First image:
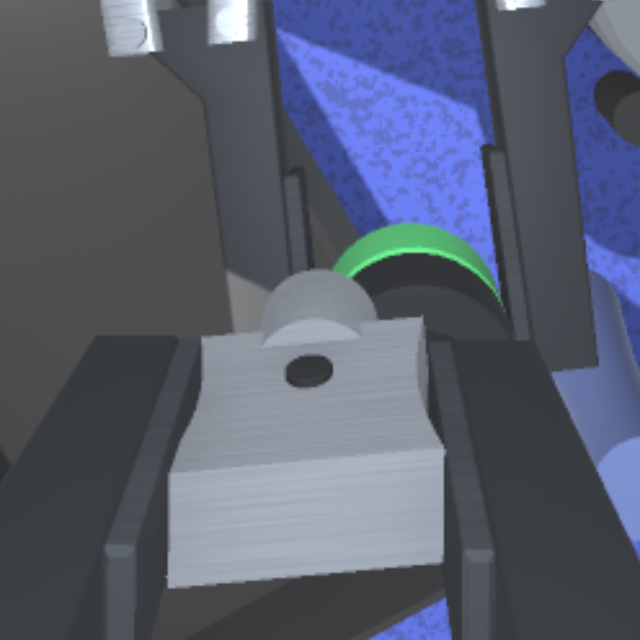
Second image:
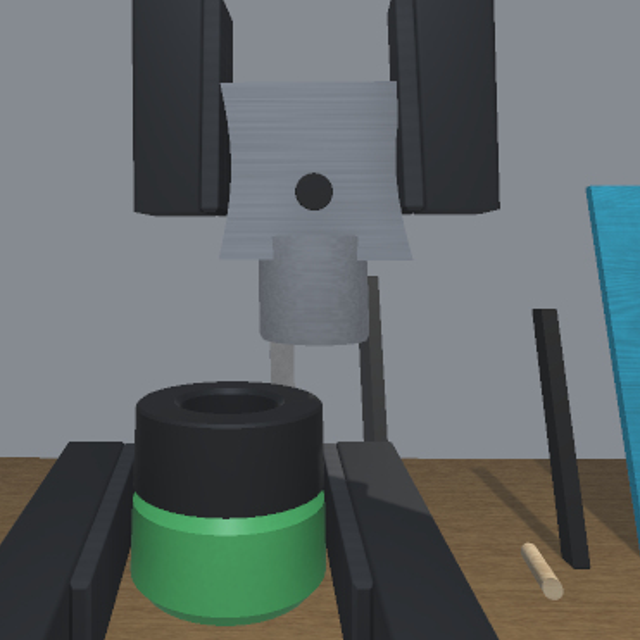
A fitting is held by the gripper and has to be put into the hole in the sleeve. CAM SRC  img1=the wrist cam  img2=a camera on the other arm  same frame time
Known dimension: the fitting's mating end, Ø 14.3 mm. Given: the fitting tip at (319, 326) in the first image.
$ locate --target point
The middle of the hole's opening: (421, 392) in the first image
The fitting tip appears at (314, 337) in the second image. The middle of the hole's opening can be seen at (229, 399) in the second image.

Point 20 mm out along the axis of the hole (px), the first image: (435, 493)
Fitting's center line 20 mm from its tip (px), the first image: (312, 424)
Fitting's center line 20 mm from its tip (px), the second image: (311, 185)
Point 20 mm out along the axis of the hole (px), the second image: (230, 265)
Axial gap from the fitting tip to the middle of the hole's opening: 11.1 mm
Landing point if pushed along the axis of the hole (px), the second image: (315, 428)
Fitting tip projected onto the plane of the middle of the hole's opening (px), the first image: (322, 285)
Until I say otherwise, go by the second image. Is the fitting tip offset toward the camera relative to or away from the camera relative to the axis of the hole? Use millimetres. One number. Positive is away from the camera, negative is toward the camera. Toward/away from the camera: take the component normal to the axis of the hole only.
-15.3
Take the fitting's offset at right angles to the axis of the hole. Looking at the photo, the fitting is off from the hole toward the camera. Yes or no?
Yes
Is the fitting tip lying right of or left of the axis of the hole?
Right
